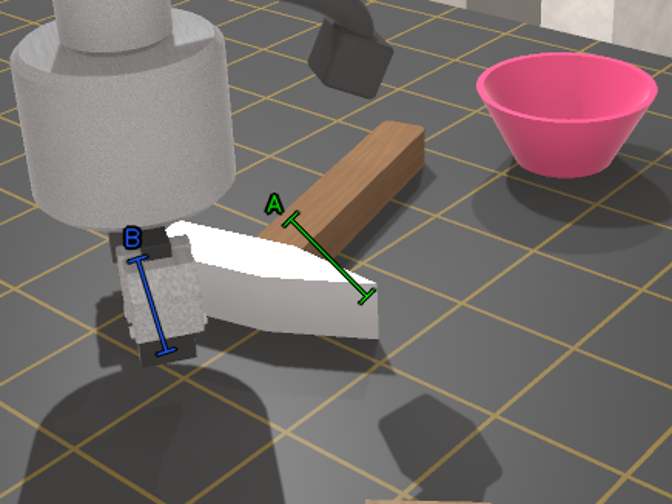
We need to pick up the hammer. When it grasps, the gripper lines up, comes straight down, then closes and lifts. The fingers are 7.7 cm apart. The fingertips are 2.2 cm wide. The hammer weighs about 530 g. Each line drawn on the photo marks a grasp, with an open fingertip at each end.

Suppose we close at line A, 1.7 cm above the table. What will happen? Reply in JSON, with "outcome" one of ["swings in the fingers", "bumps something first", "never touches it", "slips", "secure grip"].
{"outcome": "bumps something first"}
